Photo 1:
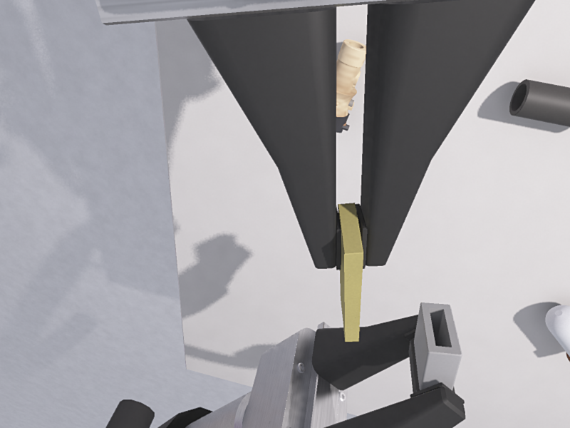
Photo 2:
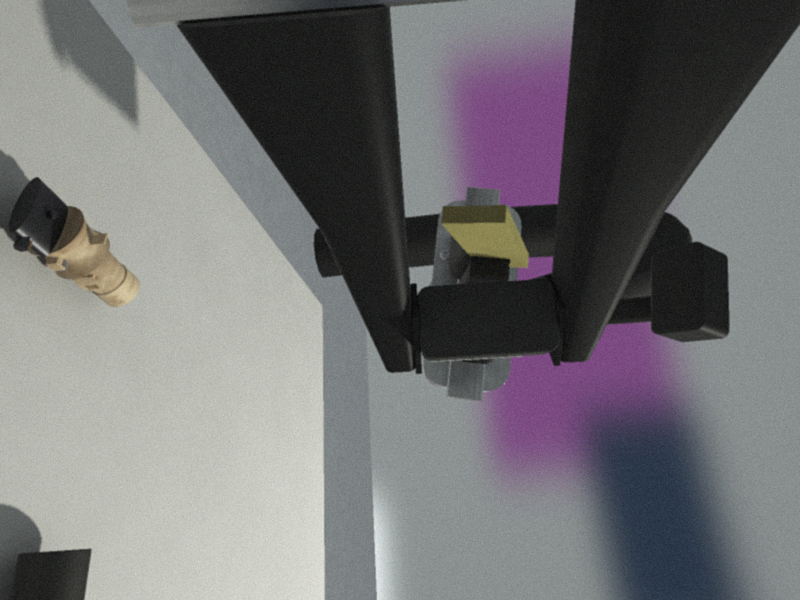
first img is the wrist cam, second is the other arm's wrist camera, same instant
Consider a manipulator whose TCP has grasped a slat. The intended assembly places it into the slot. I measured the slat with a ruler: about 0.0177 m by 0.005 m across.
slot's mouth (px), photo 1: (439, 326)
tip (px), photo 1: (349, 319)
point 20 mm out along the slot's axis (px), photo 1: (448, 287)
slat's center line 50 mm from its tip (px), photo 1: (349, 241)
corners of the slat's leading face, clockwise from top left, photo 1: (340, 298), (353, 298), (358, 341), (345, 342)
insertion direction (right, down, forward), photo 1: [0.07, 0.84, 0.54]
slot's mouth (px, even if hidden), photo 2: (474, 336)
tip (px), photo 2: (473, 214)
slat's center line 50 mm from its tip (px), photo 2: (501, 256)
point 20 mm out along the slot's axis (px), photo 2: (468, 344)
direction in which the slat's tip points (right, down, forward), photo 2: [-0.33, -0.16, -0.93]
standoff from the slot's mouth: 3 mm
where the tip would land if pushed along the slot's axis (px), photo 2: (473, 210)
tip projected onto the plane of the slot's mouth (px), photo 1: (349, 323)

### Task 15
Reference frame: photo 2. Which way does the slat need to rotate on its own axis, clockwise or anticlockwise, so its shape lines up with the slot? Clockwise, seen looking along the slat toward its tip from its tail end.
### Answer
clockwise

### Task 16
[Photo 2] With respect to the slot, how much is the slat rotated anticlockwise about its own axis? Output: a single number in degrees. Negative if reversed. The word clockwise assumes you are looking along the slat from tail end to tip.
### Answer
9

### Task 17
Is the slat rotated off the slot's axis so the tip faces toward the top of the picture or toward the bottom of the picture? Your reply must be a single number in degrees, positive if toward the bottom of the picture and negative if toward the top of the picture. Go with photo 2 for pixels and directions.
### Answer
1

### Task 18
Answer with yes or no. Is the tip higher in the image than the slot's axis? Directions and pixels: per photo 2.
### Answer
yes

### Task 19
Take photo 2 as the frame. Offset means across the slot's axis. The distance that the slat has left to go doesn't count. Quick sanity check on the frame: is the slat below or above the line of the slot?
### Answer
Above

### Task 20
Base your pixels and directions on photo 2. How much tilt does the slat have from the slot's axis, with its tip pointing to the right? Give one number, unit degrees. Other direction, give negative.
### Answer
-16

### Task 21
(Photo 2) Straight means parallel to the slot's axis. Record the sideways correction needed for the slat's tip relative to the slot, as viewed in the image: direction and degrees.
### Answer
Right, 16°
